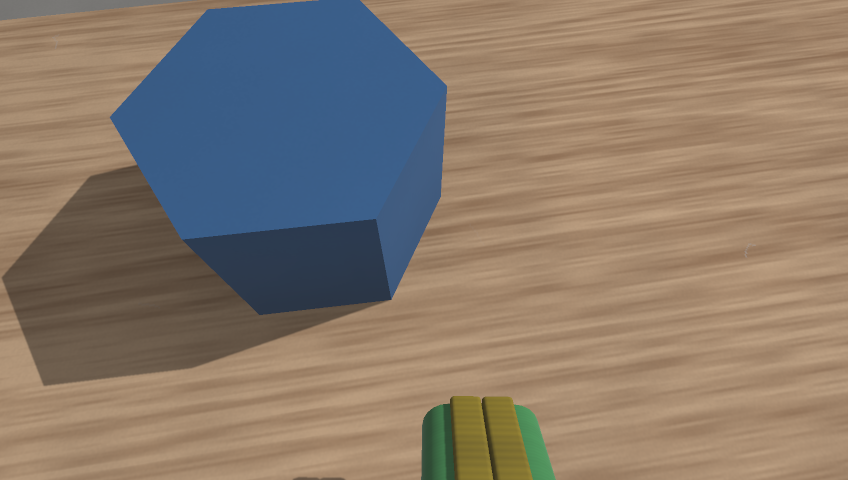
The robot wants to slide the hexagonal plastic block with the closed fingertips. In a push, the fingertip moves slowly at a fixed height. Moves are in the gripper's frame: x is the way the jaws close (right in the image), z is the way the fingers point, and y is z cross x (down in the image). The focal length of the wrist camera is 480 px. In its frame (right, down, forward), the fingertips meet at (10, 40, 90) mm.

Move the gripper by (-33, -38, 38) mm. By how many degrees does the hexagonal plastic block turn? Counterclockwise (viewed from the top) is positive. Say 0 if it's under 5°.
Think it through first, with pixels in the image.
The push goes from (478, 450) to (329, 202).
In the image, it goes mostly up.
The center of mass is at (305, 164).
The push's line passes through the center of mass.
Pushing up, through the center of mass, slides it with almost no turn.
Answer: 0
